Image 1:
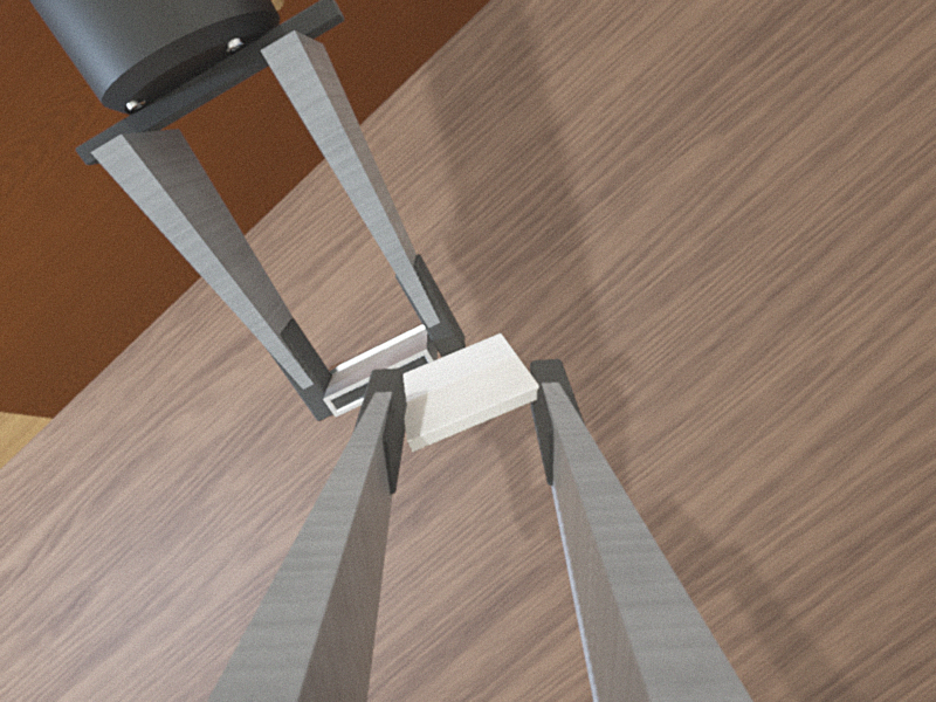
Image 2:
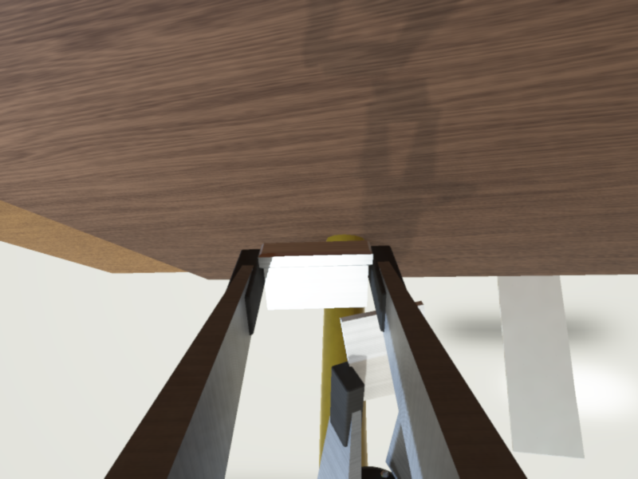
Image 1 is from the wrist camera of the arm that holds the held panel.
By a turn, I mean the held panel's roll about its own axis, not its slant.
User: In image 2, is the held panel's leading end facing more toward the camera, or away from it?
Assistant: toward

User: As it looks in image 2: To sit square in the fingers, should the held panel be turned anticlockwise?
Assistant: yes

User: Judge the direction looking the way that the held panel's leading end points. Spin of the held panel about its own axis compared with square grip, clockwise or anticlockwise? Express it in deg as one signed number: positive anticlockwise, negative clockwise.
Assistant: 18
